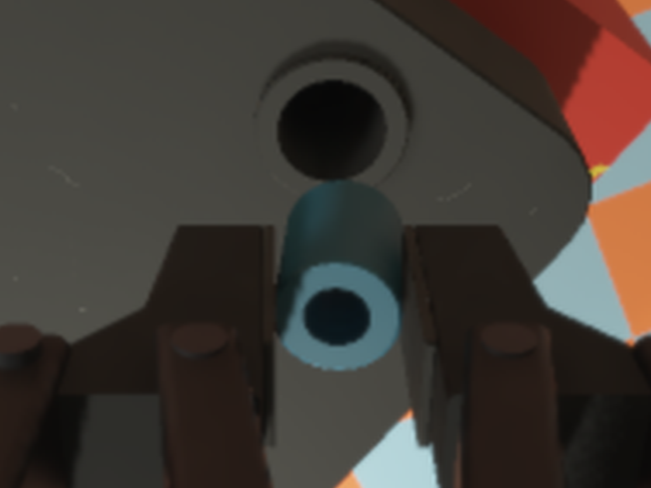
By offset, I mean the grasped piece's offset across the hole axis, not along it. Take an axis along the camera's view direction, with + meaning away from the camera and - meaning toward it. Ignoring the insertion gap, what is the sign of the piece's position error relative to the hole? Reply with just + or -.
-
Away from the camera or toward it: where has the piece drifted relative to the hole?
Toward it
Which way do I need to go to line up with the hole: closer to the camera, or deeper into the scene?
Deeper into the scene.
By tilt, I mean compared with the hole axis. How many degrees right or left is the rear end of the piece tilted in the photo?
5° left.
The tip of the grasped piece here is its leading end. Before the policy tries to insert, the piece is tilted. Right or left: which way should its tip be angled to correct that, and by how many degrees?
Left, 5 degrees
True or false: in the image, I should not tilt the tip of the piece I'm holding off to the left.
False
